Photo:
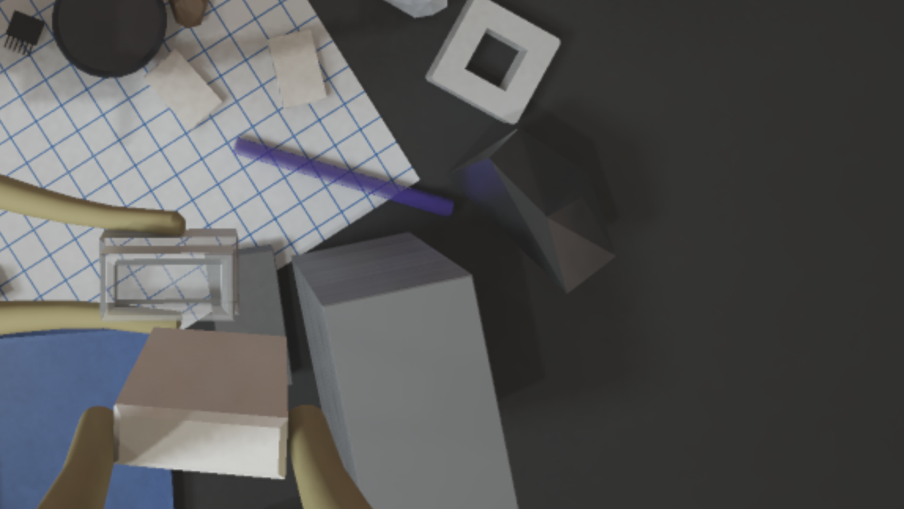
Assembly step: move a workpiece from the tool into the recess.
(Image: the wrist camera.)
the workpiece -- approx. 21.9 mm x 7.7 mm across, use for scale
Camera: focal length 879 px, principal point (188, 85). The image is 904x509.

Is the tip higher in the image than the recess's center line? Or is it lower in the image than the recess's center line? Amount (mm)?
0 mm

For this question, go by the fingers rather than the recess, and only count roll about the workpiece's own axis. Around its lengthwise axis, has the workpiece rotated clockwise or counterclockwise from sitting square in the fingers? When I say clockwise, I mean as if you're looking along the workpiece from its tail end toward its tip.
clockwise

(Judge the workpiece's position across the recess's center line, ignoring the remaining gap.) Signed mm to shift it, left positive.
10 mm

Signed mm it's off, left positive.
-10 mm

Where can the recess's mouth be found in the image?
(167, 287)

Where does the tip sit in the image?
(218, 352)

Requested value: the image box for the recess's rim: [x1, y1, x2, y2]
[113, 266, 221, 309]

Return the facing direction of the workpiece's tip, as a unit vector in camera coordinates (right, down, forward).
[0.10, -0.01, 0.99]

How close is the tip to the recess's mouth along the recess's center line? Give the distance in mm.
Unclear from nearly end-on: about 29 to 50 mm. A look from the side would help.

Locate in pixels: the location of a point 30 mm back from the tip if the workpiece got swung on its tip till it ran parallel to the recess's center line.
(224, 424)
